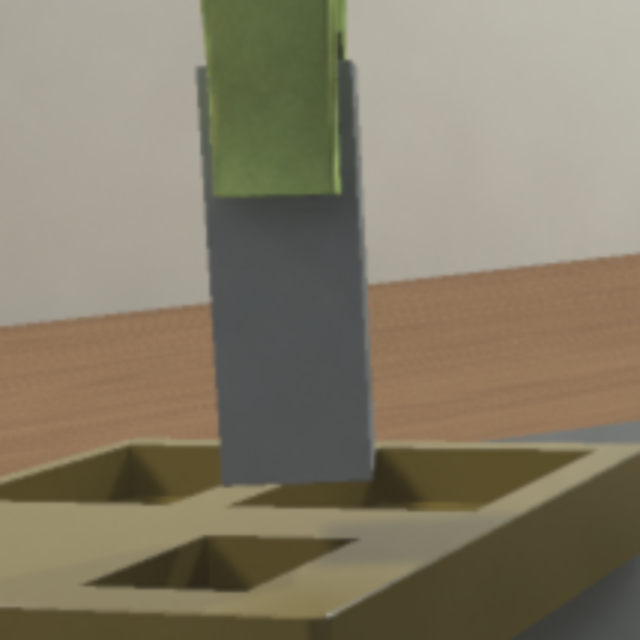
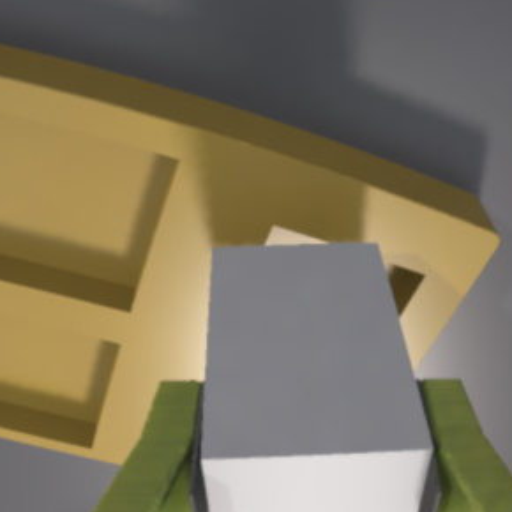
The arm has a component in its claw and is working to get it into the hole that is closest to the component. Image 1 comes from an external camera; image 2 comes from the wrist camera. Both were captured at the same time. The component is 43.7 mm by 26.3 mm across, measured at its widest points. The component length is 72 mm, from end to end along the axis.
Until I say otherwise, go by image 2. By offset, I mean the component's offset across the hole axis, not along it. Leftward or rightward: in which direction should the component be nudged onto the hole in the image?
Rightward

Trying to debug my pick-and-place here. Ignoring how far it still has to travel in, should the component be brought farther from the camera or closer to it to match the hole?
Farther

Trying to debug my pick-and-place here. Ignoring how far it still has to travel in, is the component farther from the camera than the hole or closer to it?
Closer

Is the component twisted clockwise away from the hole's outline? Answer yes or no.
No

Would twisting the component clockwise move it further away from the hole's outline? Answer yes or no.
No
